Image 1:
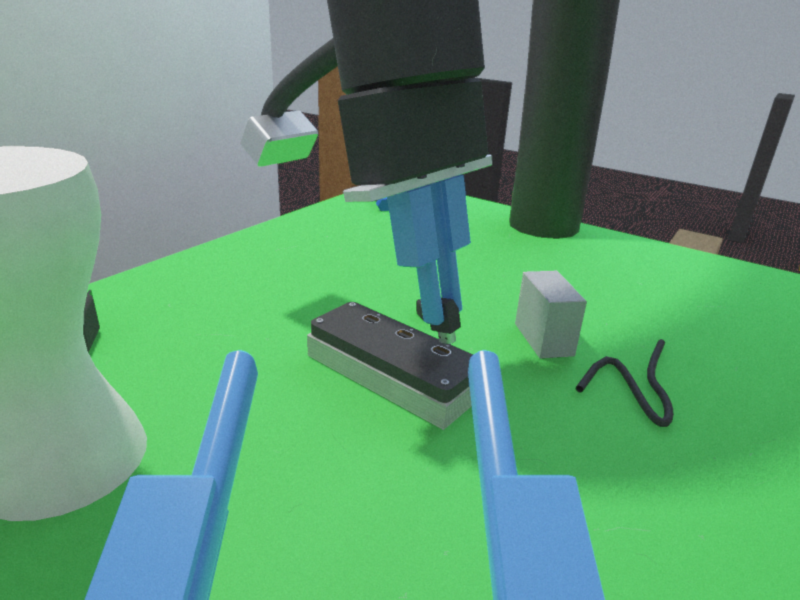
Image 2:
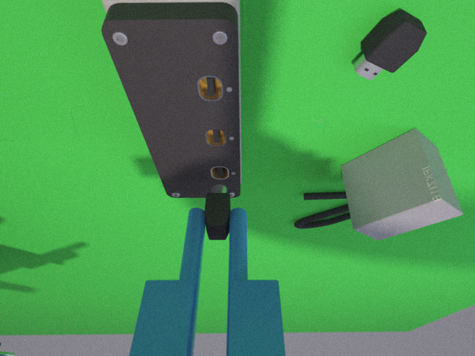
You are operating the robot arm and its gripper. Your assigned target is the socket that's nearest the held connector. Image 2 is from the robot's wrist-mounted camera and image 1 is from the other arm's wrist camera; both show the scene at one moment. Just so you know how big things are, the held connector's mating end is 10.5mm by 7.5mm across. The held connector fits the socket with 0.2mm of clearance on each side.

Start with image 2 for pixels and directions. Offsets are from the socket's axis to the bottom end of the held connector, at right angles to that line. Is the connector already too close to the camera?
No
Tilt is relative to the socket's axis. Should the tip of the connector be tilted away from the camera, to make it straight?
No
